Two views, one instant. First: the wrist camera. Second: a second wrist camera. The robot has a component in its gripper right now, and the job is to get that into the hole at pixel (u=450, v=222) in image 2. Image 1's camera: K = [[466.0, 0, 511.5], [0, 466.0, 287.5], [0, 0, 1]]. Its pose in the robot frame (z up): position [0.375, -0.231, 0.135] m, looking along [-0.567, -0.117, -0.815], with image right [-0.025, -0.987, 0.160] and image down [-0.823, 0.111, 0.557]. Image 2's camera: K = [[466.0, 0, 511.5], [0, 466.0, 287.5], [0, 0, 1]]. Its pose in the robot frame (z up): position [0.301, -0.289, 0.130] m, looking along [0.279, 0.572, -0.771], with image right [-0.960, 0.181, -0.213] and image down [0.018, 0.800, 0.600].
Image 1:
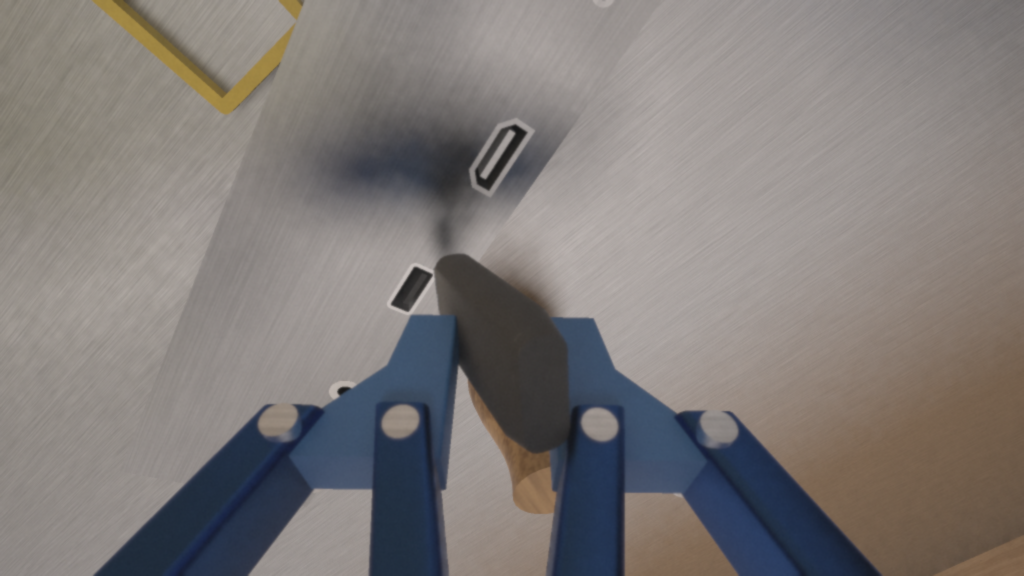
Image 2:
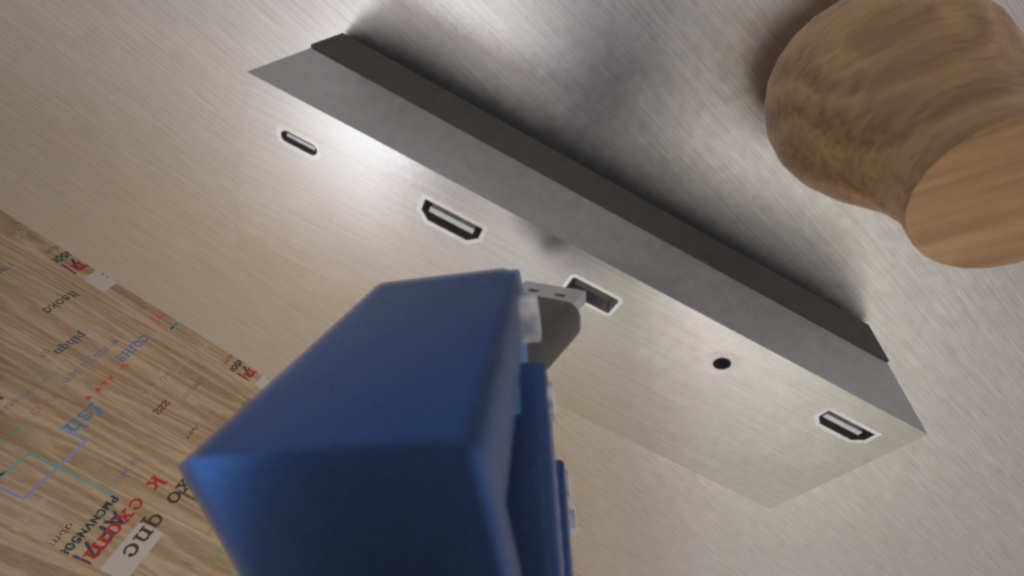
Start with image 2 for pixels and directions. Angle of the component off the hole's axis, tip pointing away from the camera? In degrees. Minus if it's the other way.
4

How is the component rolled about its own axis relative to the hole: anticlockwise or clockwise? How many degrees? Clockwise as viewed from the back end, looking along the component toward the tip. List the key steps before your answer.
Across its tip, its midline runs from (526, 289) to (586, 300)
Matched to the hole, that would run from (530, 274) to (581, 315)
So it's rolled about 34° anticlockwise
Answer: 34° anticlockwise

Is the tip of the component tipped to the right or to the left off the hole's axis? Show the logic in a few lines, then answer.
Tip at (555, 294)
10 mm back along its center line: (533, 314)
If it were straight, that would be at (548, 325)
The difference has a component of 17.8 px to the left
At about 5.03 px/mm, that's 17.8 / 5.03 = 3.5 mm
Its back end leans asin(3.5 / 10) = 20° that way, so its tip points to the right
Answer: right
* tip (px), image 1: (446, 289)
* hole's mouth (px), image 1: (497, 156)
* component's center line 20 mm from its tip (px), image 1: (475, 320)
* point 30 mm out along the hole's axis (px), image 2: (398, 304)
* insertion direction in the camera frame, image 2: [0.21, -0.60, 0.77]
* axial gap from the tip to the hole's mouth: 10.3 mm
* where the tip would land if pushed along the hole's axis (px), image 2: (561, 267)
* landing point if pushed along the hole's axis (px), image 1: (444, 264)

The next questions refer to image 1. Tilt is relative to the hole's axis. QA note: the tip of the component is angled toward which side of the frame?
Left

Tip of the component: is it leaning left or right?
Left.
